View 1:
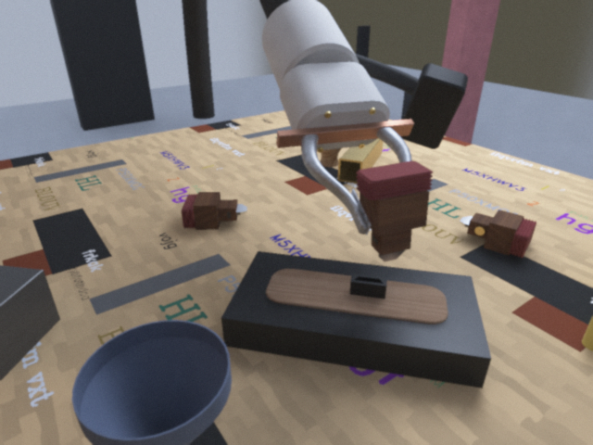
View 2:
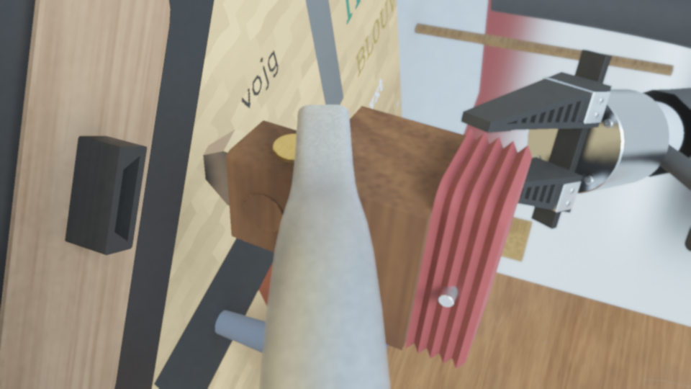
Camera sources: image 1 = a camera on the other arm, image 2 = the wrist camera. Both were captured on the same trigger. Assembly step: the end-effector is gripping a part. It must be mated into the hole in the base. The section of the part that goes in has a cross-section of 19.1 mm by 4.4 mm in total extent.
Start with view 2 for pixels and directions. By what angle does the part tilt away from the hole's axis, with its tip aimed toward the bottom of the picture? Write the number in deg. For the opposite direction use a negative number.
-4
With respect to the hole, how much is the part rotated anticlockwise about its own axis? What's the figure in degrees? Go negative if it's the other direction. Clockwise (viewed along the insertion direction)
+29
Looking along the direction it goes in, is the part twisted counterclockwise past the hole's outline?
Yes.
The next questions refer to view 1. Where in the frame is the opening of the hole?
[368, 279]
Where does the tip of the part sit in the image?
[389, 259]
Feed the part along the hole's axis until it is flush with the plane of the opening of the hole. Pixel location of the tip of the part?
[387, 282]
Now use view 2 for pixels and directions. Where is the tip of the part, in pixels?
[207, 165]
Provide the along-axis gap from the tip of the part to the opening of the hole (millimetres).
18.2 mm
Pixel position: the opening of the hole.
[126, 200]
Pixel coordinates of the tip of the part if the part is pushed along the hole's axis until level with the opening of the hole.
[135, 146]
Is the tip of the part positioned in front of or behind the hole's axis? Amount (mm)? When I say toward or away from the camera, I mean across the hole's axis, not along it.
in front, 2.4 mm
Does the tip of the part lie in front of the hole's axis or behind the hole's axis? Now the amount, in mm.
in front, 2.4 mm
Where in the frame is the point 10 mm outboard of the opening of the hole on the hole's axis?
[164, 211]
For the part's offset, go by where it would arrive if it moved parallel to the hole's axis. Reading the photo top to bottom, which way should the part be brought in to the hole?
Toward the bottom
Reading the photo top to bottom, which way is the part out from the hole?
Toward the top
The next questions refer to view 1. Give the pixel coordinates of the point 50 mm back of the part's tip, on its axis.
[393, 189]
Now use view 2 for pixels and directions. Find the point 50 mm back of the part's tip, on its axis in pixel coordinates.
[434, 242]
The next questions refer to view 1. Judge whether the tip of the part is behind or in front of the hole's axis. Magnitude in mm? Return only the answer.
in front, 0.3 mm
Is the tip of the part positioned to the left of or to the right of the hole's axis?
right
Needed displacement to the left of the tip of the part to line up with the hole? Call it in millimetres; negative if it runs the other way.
+12.1
